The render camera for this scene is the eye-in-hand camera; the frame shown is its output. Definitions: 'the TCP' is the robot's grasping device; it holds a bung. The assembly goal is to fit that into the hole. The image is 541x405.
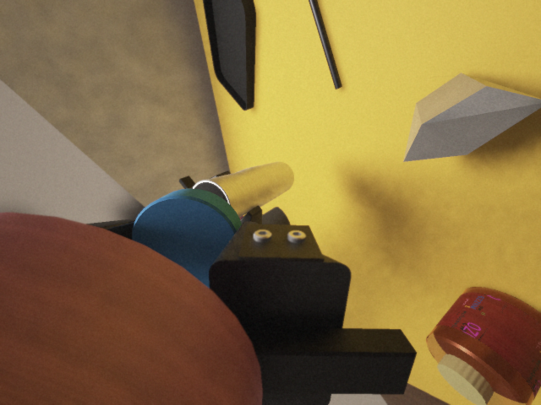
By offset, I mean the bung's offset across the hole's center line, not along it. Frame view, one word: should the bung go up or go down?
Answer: up
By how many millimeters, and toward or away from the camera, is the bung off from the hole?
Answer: 14 mm toward the camera.
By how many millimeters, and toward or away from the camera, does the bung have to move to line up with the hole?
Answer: 14 mm away from the camera.
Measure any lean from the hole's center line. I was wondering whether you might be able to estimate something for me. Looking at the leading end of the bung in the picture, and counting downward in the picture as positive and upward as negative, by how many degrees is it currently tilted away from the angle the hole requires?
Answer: -11.2°
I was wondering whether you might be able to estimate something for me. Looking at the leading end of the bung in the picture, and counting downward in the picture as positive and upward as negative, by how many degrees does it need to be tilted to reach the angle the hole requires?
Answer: +11.2°
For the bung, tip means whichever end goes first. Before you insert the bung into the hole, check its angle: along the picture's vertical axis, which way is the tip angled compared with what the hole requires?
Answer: Up
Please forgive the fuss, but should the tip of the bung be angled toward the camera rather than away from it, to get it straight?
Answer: Yes
